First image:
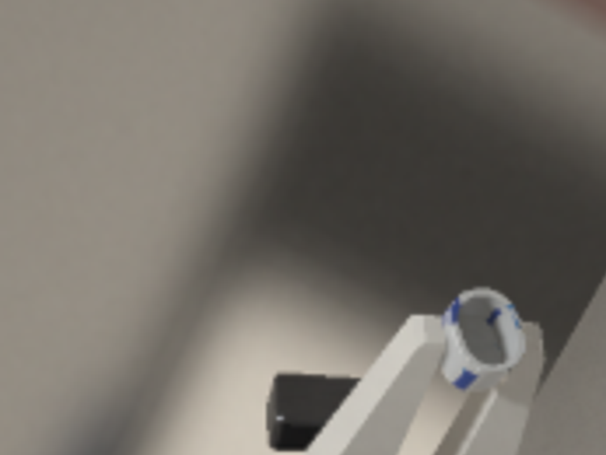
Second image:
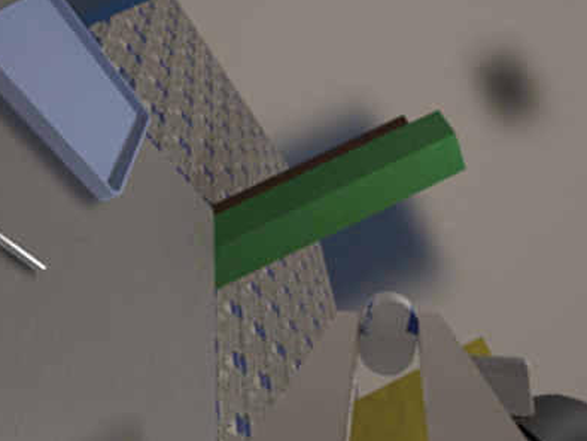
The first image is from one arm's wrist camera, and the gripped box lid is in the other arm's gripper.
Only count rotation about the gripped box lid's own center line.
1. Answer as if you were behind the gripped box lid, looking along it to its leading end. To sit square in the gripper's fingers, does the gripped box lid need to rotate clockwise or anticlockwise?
anticlockwise

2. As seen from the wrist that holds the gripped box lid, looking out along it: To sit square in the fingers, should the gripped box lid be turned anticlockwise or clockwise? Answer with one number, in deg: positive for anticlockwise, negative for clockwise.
+16
